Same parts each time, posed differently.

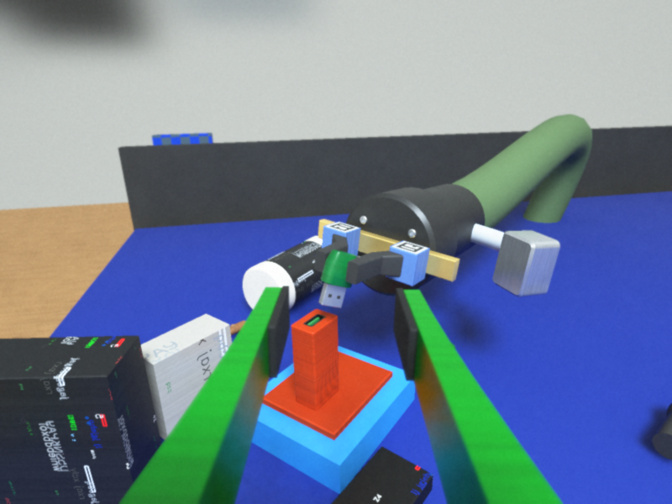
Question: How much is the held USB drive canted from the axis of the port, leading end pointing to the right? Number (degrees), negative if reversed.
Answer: -17
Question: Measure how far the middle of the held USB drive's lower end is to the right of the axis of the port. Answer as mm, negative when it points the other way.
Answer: 9
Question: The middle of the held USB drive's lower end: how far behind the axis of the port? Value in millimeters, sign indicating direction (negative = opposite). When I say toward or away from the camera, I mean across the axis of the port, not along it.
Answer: -8
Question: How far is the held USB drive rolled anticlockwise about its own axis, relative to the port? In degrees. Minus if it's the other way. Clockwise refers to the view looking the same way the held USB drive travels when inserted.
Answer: -31
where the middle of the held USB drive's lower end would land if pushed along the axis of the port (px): (330, 326)

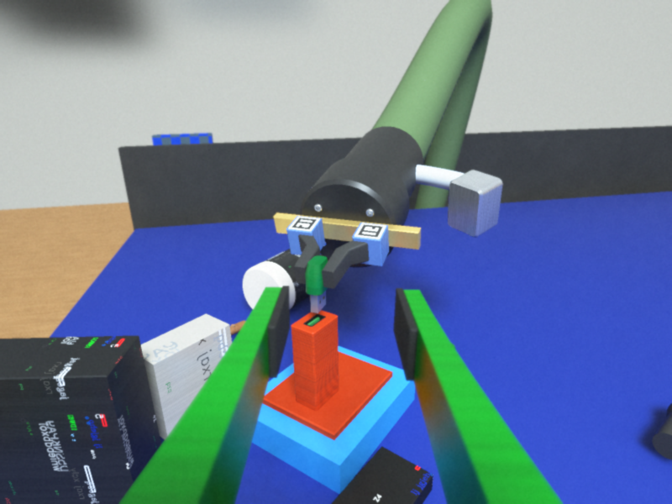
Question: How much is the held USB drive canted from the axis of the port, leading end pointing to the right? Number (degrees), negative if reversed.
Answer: -1
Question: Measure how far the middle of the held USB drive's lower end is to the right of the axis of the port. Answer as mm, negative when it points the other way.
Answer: 2
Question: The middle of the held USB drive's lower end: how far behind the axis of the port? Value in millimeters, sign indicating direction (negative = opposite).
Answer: 5
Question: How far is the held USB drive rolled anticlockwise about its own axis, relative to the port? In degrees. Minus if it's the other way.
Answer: 14
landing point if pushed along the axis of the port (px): (318, 316)

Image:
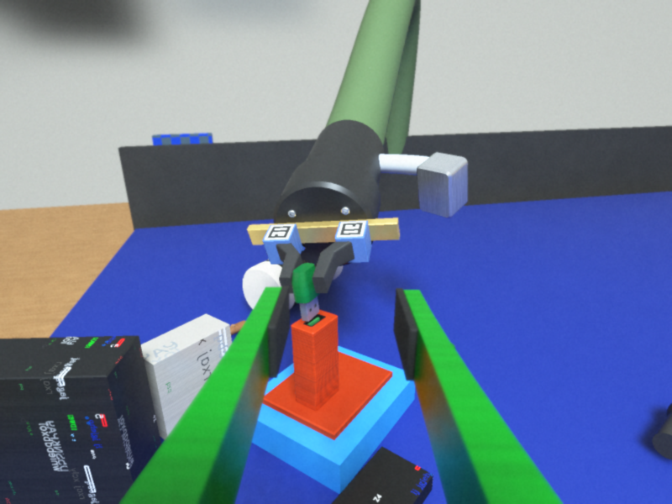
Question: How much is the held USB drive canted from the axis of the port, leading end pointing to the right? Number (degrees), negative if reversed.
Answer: 5
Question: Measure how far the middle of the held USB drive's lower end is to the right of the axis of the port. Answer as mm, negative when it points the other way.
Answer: -2
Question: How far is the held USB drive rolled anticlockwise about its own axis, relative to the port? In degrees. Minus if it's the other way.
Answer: 6
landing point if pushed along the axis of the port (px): (311, 320)

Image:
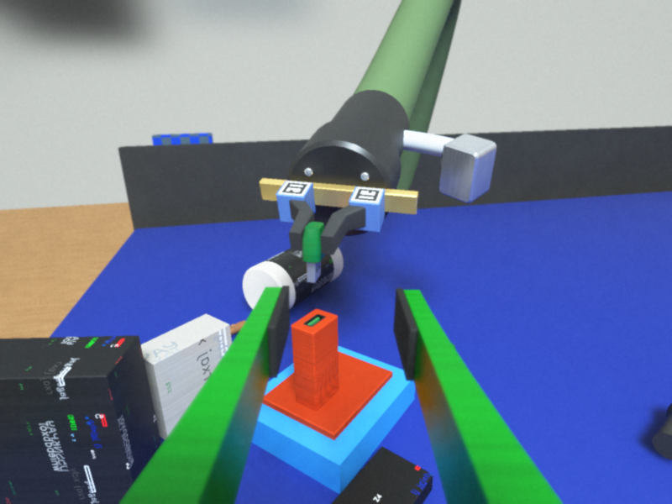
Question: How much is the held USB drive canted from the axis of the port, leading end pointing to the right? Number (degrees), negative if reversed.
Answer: -3
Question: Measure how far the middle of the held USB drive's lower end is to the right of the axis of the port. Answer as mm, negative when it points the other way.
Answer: 1
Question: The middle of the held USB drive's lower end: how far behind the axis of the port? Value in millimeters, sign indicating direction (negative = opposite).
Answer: -2
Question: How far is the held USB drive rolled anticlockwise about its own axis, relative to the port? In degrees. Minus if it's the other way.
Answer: 23
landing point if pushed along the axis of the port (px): (315, 322)

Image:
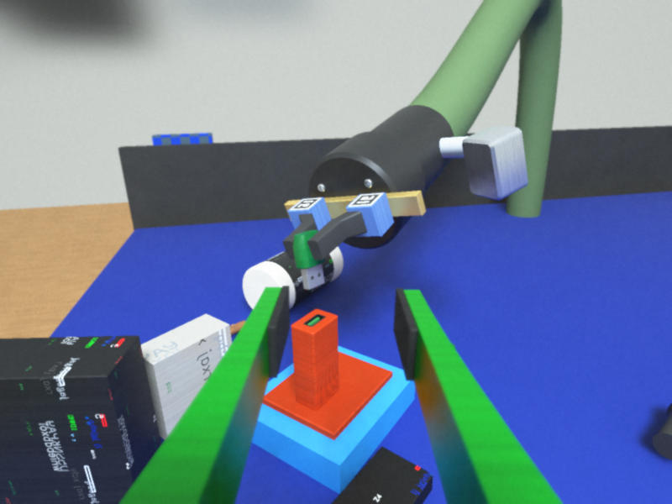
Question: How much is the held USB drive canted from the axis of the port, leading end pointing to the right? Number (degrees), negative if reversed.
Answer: 7
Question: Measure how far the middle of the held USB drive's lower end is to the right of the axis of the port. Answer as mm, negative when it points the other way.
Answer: 1
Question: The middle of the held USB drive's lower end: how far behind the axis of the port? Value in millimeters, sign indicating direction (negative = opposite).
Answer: -2
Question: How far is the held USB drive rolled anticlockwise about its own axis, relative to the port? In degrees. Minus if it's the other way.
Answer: -6
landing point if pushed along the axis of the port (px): (315, 321)

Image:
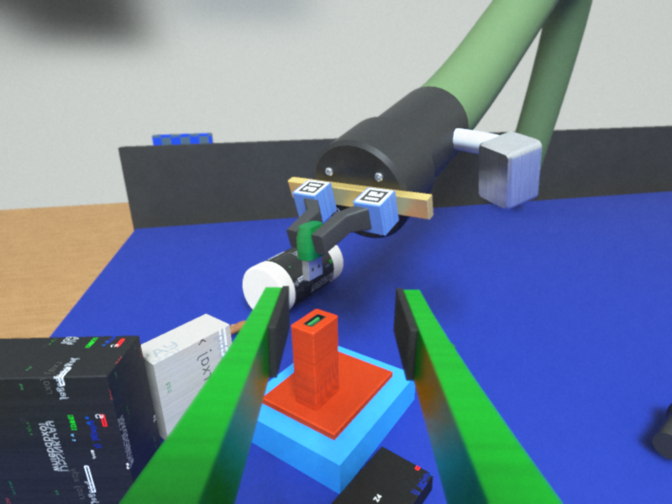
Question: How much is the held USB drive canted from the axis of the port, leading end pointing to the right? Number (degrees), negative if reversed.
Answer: 0
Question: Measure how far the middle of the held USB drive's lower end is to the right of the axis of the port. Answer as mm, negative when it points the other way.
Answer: 0
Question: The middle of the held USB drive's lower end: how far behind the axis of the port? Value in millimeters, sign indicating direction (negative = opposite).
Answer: 0
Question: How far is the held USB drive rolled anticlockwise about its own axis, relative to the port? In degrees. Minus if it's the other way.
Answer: 0
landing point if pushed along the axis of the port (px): (314, 320)

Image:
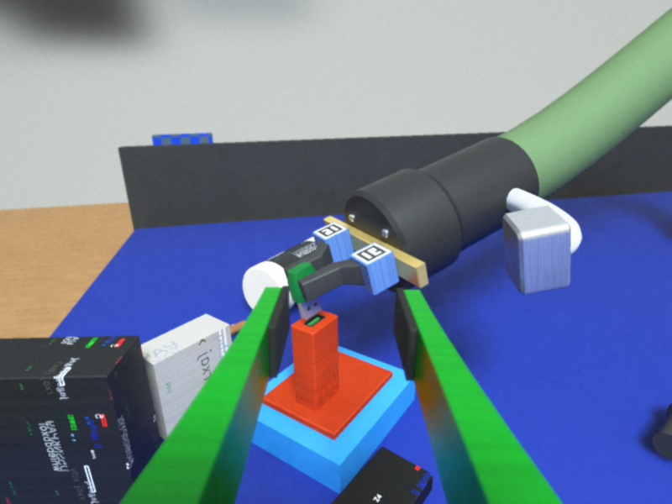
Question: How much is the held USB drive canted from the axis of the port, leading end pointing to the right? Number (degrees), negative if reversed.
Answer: 11
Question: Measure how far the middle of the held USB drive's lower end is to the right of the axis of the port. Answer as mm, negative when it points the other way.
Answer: -1
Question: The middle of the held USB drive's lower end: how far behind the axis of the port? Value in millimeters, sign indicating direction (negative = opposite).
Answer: 1
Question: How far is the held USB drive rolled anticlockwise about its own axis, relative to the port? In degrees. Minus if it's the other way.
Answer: -12
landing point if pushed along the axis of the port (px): (312, 319)

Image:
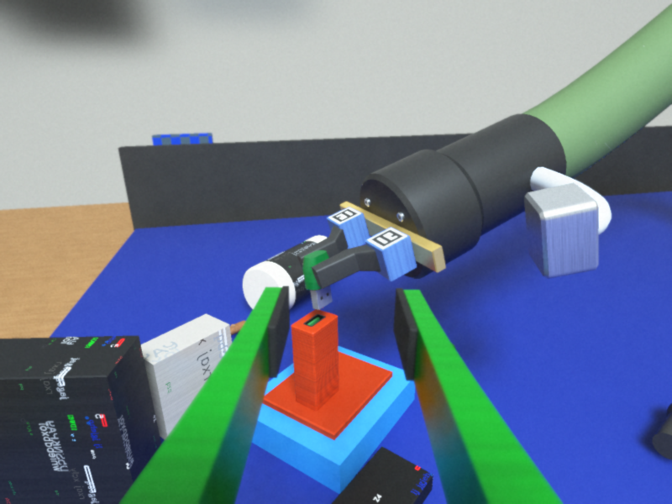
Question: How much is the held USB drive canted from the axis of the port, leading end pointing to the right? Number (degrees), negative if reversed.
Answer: 6
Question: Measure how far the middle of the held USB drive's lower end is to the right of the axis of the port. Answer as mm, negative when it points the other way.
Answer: 5
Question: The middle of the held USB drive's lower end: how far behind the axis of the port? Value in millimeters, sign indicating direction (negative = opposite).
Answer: -3
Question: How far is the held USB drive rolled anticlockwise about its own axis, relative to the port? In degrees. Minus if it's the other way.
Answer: -2
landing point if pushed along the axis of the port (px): (323, 322)
